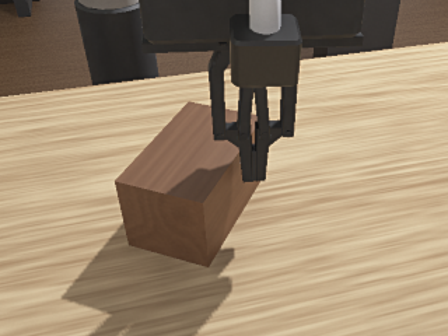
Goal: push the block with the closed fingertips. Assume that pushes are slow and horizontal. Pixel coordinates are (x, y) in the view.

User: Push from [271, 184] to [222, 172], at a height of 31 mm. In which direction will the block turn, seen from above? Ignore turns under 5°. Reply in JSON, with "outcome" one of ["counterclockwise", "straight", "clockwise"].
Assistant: {"outcome": "counterclockwise"}
